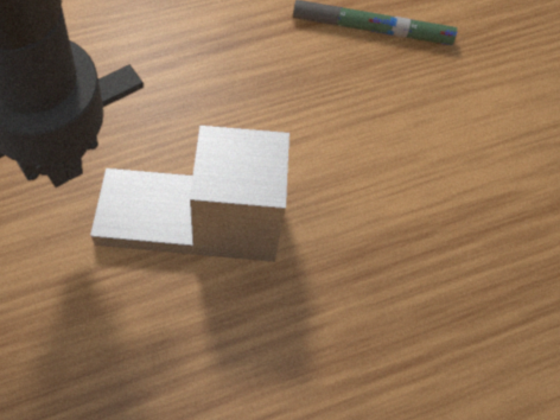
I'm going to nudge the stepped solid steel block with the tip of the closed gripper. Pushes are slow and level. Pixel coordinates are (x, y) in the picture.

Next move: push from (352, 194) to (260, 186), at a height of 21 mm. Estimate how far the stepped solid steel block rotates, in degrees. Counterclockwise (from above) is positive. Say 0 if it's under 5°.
9
